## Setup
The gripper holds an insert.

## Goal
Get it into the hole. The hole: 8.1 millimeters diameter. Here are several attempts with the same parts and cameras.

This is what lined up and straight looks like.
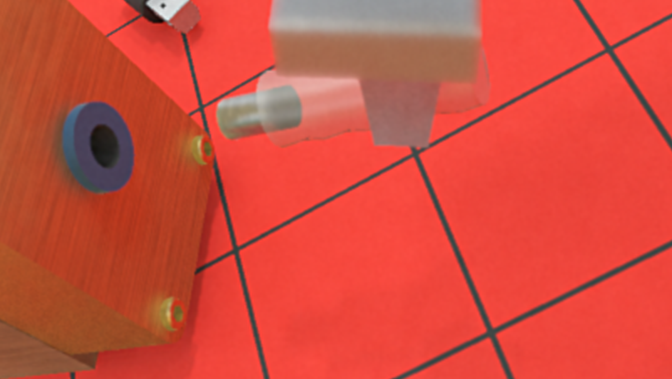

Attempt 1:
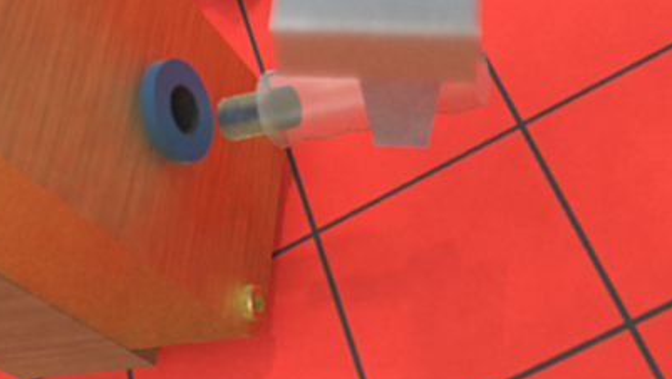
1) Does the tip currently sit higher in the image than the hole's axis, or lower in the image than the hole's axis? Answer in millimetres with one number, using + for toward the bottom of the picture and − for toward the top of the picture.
3.1
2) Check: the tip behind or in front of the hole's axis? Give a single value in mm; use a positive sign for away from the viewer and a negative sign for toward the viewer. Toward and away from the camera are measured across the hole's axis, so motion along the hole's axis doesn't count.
12.5
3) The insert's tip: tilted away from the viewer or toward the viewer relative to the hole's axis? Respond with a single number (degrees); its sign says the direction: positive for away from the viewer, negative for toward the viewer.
1

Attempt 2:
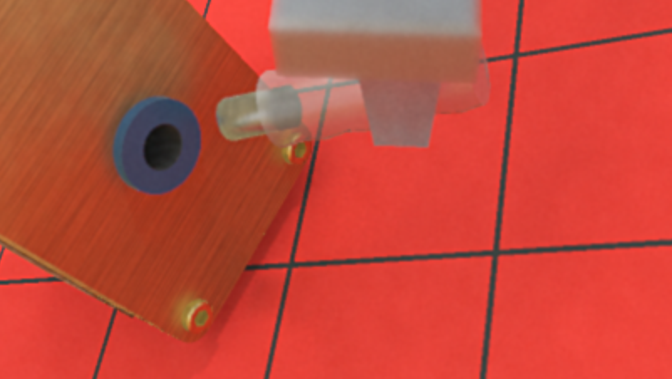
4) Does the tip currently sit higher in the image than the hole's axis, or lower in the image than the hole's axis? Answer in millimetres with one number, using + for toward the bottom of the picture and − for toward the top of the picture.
-8.0
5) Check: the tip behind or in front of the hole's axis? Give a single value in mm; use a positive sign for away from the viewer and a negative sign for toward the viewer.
5.9
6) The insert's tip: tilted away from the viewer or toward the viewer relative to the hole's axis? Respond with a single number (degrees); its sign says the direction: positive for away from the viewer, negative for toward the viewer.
-12
